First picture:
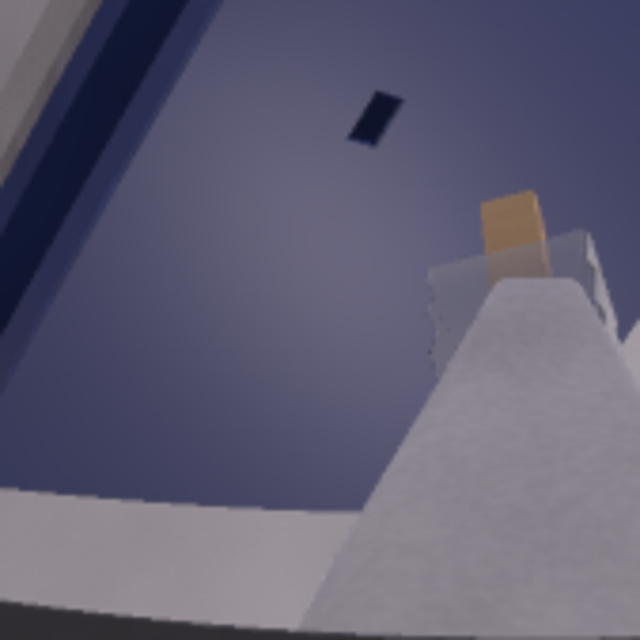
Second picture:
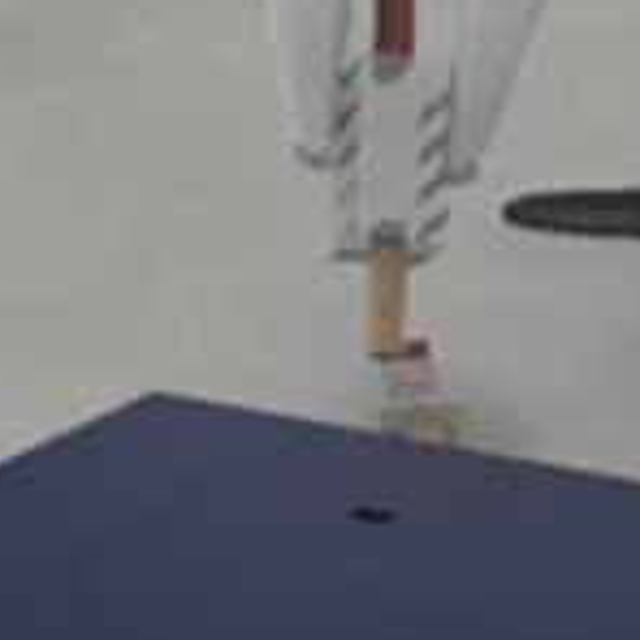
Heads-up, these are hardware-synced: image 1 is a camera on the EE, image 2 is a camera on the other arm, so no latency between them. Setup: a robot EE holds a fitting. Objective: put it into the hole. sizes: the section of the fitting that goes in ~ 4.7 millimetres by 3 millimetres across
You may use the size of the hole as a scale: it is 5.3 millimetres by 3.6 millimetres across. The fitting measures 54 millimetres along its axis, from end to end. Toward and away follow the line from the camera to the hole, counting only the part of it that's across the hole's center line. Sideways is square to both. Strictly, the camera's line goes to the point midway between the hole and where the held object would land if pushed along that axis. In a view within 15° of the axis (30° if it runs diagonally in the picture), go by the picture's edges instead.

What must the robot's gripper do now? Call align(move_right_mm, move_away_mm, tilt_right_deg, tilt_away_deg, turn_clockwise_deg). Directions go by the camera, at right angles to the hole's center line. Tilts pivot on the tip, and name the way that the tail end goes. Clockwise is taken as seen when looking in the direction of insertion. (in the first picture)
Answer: align(-3.1, 1.0, 22, 22, -38)
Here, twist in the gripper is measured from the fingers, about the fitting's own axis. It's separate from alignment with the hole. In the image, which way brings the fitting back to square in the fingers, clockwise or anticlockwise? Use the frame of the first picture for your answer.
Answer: clockwise
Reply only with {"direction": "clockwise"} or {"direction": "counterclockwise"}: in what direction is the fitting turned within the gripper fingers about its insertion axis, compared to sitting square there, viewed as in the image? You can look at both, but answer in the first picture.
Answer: {"direction": "counterclockwise"}
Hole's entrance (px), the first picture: [376, 119]
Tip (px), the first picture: [511, 209]
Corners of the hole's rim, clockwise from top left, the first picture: [376, 92], [403, 101], [375, 145], [349, 138]
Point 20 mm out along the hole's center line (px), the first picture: [493, 242]
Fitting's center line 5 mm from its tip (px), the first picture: [515, 244]
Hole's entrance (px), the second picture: [371, 514]
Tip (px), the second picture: [384, 357]
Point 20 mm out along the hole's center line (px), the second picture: [361, 349]
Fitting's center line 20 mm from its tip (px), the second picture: [389, 184]
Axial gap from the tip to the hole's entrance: 19.6 mm
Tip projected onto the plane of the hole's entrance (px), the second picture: [394, 519]
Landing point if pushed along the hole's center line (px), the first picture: [394, 91]
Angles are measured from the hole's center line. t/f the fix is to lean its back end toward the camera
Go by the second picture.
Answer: true
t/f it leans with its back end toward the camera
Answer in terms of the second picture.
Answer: false
